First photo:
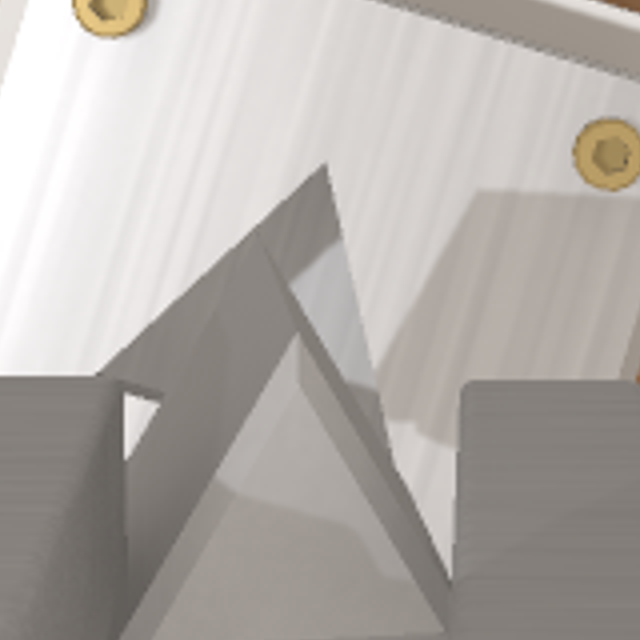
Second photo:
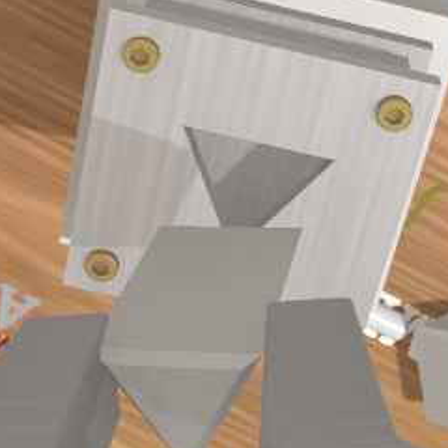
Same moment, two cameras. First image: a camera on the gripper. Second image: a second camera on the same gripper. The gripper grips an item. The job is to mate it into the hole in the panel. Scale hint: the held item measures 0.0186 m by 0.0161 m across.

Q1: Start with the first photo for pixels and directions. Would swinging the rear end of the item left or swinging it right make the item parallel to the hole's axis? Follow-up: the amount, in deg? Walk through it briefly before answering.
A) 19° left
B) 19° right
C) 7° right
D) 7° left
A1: Tip at (256, 403)
20 mm back along its center line: (282, 498)
If it were straight, that would be at (238, 486)
The difference has a component of 43.5 px right
At about 19.14 px/mm, that's 43.5 / 19.14 = 2.3 mm
Its rear end leans asin(2.3 / 20) = 7° that way, so its tip points left
Answer: D

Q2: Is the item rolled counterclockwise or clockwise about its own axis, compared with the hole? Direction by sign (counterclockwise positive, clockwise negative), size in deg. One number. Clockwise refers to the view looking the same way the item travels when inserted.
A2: +17

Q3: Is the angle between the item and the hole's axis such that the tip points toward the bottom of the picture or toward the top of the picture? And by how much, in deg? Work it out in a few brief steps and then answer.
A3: Tip at (256, 403)
20 mm back along its center line: (282, 498)
If it were straight, that would be at (238, 486)
The difference has a component of 14.3 px toward the bottom of the picture
At about 18.93 px/mm, that's 14.3 / 18.93 = 0.8 mm
Its rear end leans asin(0.8 / 20) = 2° that way, so its tip points toward the top of the picture
Answer: up, 2°

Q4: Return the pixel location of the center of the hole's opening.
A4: (270, 338)

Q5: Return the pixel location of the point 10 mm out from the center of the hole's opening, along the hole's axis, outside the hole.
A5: (264, 366)

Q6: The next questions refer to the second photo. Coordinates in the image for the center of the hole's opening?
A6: (249, 181)

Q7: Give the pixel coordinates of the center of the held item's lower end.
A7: (236, 259)

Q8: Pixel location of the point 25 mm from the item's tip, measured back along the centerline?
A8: (187, 374)

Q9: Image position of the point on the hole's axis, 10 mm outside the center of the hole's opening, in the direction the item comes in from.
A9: (244, 214)

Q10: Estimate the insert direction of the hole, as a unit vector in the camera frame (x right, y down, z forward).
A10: [0.03, -0.40, 0.92]

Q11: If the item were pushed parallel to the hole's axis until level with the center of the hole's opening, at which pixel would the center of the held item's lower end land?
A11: (249, 182)

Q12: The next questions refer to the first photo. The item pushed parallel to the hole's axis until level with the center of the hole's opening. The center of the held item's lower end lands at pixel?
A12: (270, 338)

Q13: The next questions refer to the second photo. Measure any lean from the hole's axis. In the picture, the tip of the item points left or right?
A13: right

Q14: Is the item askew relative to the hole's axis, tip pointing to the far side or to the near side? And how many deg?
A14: far side, 1°

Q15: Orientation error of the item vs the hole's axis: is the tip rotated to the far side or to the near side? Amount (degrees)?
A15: far side, 1°
